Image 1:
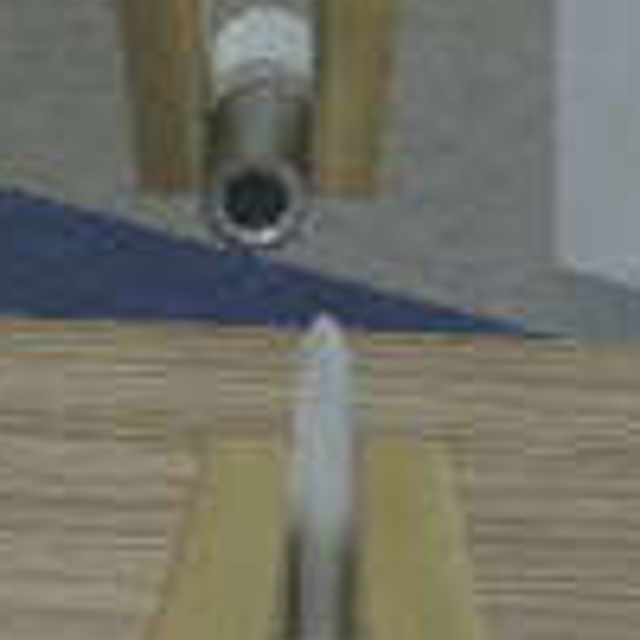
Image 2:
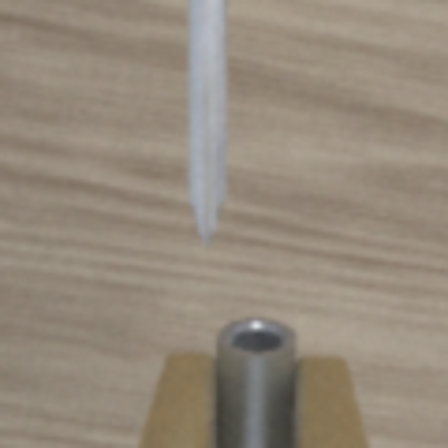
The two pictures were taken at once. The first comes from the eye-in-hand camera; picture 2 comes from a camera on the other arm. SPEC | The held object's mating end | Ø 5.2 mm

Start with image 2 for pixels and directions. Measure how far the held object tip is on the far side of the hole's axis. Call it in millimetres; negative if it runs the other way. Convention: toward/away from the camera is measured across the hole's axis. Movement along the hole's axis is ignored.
8.0
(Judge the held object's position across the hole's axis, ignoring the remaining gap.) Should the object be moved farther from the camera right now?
No
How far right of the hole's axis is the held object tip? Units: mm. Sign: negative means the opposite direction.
-7.1
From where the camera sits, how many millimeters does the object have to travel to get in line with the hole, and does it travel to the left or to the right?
7.1 mm, to the right
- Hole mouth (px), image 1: [254, 204]
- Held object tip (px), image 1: [324, 317]
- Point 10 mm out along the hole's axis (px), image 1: [251, 245]
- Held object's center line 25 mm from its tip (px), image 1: [322, 440]
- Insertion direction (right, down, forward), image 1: [0.01, -0.42, 0.91]
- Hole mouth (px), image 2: [257, 336]
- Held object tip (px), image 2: [206, 246]
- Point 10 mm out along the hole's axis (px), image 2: [258, 271]
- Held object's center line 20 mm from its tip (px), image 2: [207, 110]
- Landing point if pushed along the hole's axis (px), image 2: [206, 308]
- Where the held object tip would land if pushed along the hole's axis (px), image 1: [325, 275]
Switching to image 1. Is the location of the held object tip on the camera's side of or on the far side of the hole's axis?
Far side
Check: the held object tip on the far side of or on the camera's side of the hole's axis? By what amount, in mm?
7.6 mm to the far side
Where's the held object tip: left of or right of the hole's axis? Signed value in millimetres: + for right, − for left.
7.6
